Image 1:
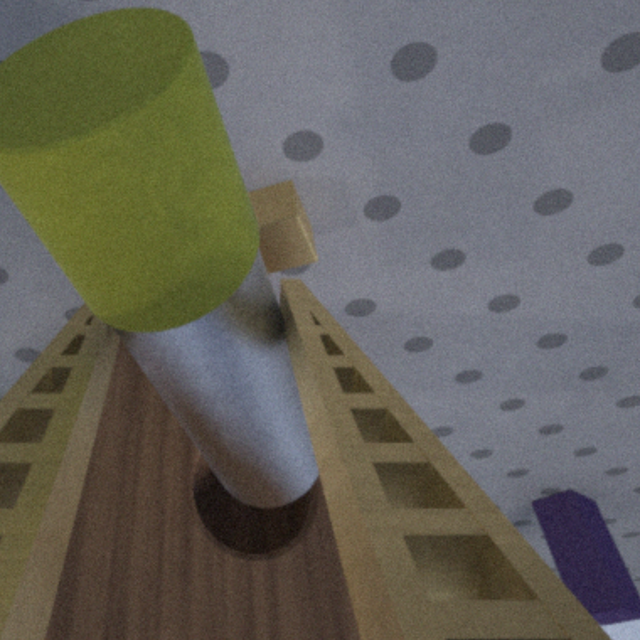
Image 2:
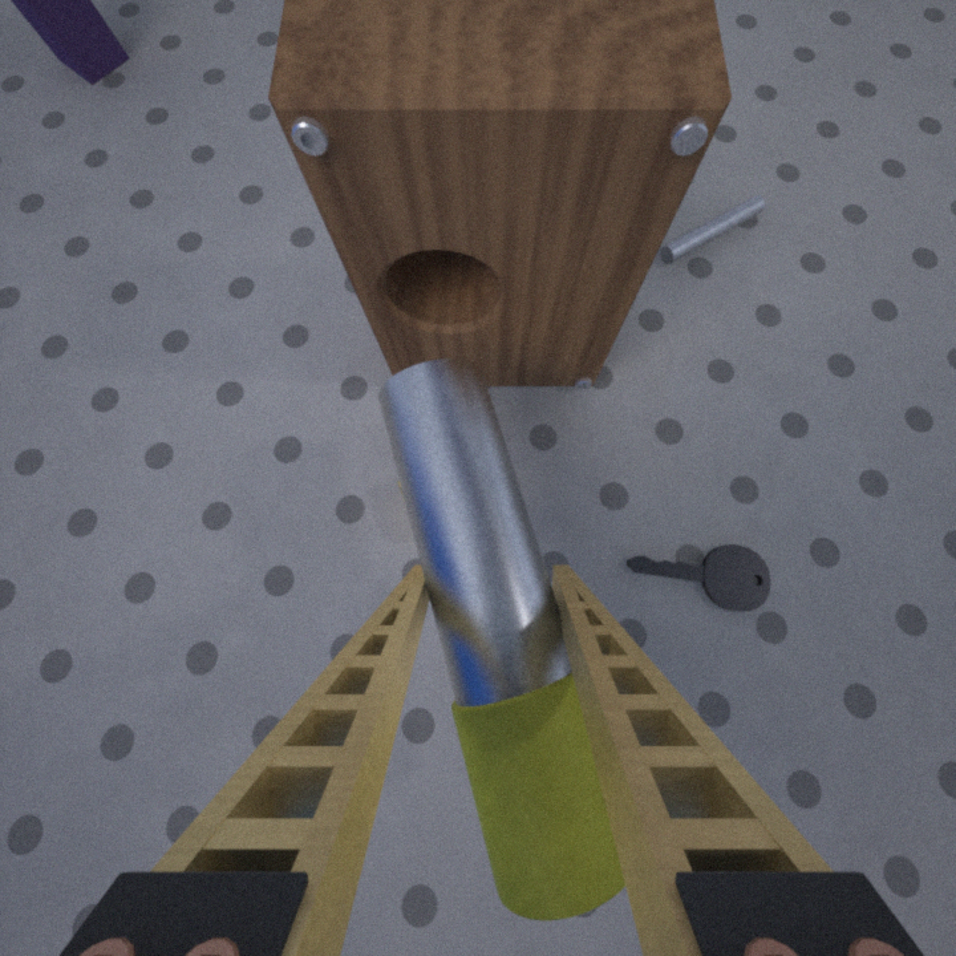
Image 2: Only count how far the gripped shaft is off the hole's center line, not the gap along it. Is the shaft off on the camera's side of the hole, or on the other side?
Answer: the camera's side

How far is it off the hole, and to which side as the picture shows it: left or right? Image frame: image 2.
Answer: 2.3 mm to the left

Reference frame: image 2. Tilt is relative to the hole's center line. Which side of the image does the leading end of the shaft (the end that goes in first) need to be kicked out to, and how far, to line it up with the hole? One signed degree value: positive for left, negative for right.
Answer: -16.5°

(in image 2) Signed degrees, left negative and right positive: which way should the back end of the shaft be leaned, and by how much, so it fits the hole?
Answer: -16.5°
